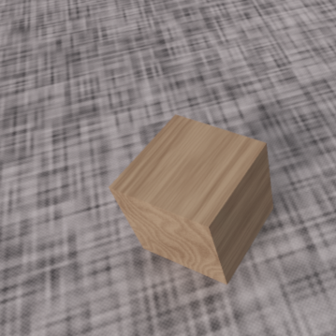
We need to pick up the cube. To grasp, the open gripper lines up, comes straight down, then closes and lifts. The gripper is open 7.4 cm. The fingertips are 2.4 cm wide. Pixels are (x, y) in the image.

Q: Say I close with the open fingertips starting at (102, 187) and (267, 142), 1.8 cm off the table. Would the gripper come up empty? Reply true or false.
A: true
